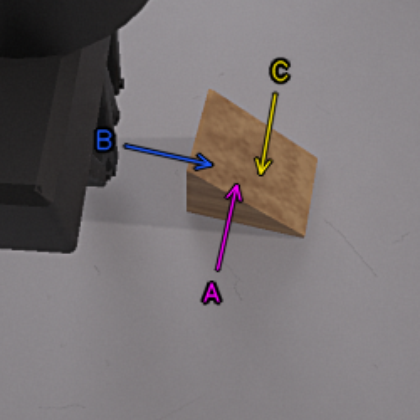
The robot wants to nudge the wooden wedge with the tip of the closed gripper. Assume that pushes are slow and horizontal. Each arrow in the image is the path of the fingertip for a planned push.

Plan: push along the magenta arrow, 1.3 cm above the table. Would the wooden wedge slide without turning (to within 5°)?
Yes.
